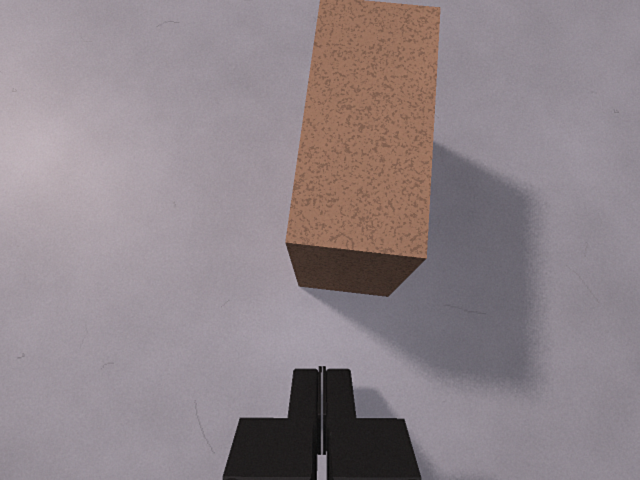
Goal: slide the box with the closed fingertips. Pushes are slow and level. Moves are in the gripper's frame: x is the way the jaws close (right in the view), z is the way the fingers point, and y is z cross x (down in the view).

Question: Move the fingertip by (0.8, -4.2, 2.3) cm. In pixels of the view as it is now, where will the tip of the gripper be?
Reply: (345, 241)

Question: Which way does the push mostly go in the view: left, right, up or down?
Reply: up

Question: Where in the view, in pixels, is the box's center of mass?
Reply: (359, 167)

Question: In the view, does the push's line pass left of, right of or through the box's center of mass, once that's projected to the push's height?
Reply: Through it

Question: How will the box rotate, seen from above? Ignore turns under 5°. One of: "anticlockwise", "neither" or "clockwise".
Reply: neither

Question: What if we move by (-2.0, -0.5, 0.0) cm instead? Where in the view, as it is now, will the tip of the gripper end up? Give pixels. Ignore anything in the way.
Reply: (258, 369)

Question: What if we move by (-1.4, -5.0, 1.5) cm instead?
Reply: (281, 223)

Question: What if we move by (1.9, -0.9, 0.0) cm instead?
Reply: (381, 357)
